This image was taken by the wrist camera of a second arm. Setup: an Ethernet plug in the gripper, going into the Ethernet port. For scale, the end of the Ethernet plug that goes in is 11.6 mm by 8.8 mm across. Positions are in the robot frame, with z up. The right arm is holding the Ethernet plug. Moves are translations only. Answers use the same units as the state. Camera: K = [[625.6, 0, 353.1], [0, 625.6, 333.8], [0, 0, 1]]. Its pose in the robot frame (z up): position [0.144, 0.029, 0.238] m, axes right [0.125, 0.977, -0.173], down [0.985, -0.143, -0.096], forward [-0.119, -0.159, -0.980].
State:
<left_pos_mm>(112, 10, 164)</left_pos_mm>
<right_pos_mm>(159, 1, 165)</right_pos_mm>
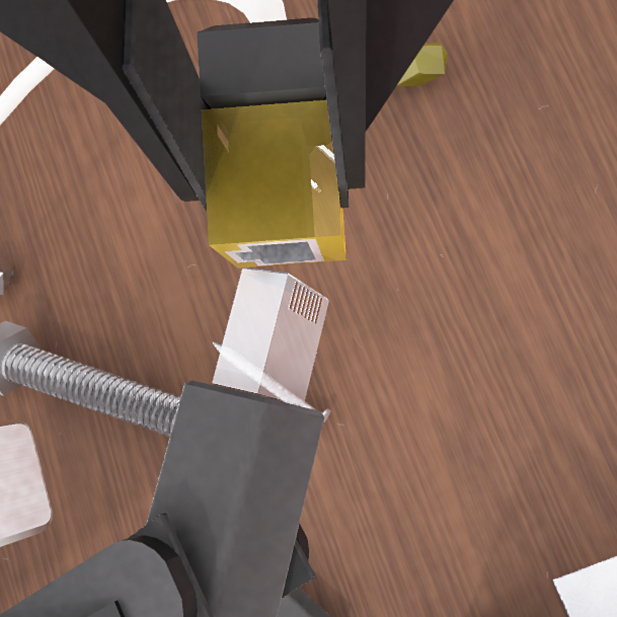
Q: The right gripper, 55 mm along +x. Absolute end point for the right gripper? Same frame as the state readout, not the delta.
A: (214, 1, 165)
